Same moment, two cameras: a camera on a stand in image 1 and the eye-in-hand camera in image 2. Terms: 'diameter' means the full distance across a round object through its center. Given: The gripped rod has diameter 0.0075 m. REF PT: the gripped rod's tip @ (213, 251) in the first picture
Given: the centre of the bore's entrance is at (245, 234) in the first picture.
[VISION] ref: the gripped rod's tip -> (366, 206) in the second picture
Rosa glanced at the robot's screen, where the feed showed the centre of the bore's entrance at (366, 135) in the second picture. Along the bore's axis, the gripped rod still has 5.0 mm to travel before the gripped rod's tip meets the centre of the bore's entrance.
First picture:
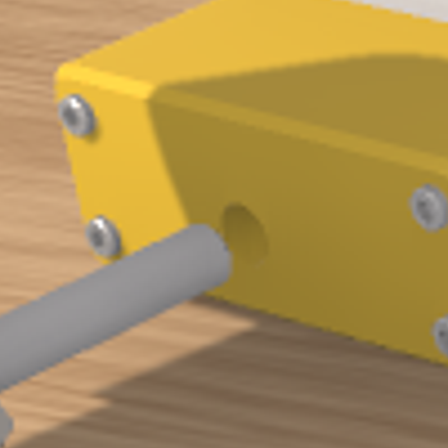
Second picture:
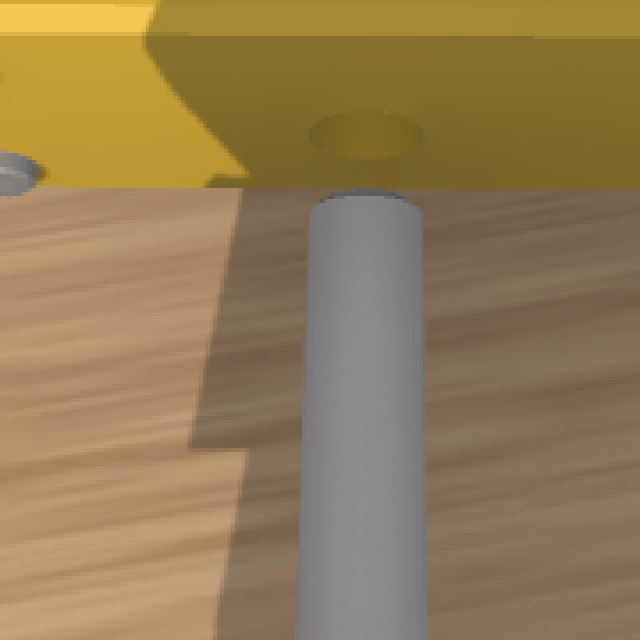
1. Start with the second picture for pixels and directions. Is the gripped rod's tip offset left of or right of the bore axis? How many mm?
0 mm
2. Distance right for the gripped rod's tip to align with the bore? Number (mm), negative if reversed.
0
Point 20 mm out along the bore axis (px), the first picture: (114, 298)
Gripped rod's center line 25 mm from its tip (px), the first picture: (45, 332)
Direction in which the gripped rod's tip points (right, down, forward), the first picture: [0.61, -0.45, 0.66]
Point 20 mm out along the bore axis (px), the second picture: (364, 437)
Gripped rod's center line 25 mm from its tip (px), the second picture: (361, 614)
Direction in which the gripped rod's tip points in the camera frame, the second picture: [0.01, -0.87, 0.49]
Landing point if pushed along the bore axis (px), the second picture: (366, 136)
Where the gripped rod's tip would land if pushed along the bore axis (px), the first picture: (245, 235)
